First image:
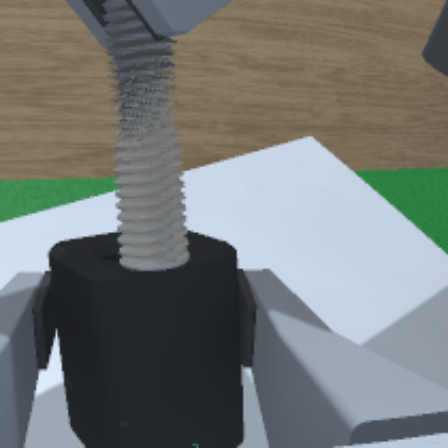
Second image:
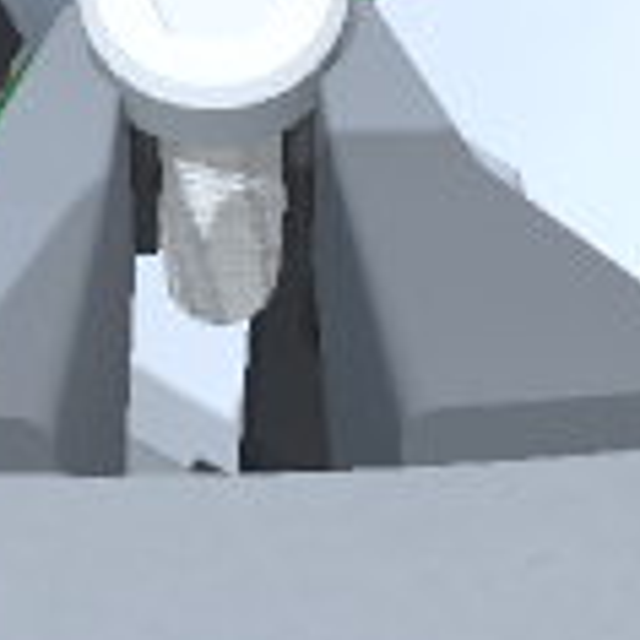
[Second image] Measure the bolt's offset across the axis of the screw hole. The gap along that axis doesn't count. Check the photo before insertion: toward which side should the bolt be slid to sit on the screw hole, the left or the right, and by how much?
The right, 16.1 mm
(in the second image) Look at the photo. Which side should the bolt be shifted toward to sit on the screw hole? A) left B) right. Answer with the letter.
B
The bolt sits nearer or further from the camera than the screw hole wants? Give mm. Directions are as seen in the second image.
Further, 1.5 mm.
